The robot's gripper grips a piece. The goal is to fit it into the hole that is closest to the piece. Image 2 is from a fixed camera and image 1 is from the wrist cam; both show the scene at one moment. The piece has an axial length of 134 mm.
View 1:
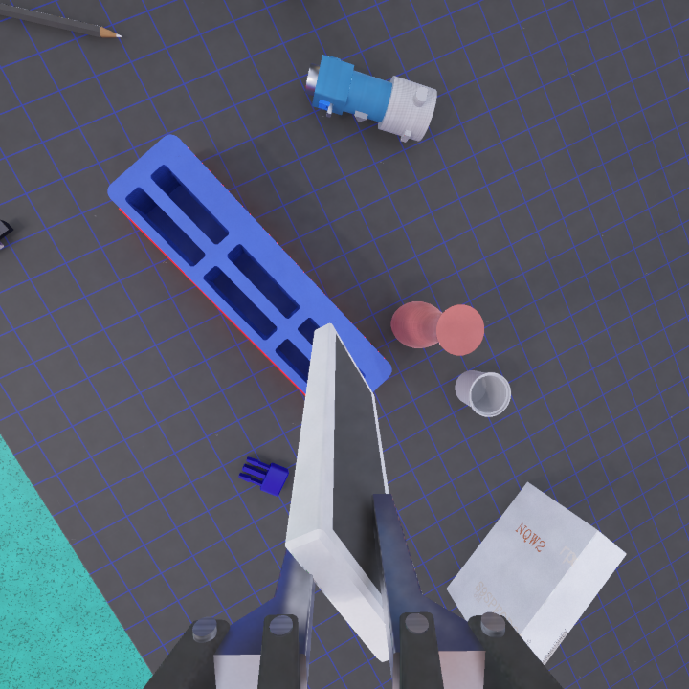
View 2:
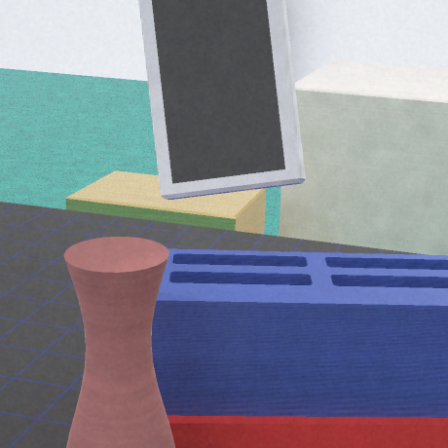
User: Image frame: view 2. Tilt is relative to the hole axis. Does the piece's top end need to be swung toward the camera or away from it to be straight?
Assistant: The top end needs to be swung toward the camera.
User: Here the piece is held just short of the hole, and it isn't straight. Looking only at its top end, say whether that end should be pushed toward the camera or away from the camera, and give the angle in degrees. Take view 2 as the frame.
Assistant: Toward the camera, 19°
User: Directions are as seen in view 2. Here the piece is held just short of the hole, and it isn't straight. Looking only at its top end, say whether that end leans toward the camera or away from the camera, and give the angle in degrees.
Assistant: Away from the camera, 19°
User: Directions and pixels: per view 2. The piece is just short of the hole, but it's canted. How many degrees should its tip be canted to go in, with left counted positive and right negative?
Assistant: +8°
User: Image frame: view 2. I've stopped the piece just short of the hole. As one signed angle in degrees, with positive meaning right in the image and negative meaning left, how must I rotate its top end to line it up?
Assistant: 8°
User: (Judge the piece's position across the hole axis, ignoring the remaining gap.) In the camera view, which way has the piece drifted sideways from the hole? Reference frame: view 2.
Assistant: To the left
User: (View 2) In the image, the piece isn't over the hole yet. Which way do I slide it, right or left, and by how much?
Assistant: Right, 4 mm
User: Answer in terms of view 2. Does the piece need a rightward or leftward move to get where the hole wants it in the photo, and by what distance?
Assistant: Rightward, 4 mm
